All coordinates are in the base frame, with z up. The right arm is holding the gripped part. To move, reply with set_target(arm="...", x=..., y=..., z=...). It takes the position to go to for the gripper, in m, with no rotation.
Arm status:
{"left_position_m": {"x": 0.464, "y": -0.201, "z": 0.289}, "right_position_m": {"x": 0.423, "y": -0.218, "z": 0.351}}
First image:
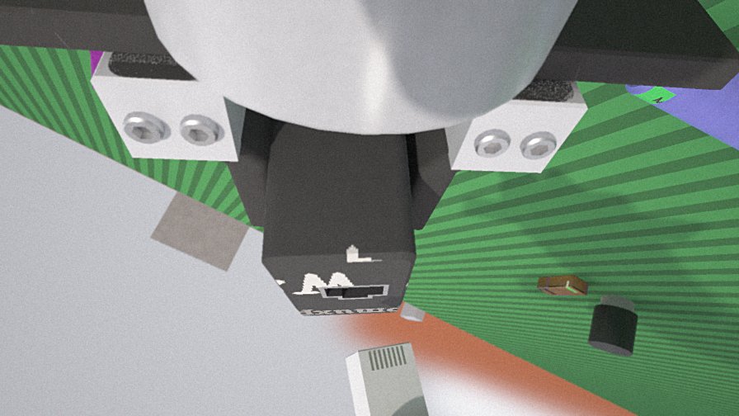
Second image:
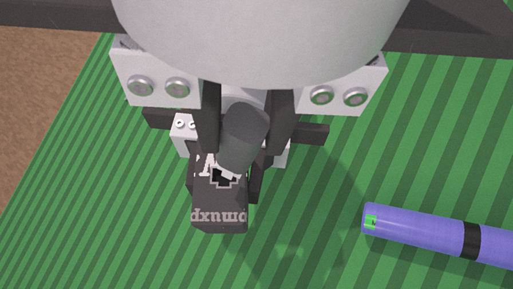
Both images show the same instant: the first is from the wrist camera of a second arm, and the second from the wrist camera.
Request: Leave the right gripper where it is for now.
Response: set_target(arm="right", x=0.423, y=-0.218, z=0.351)
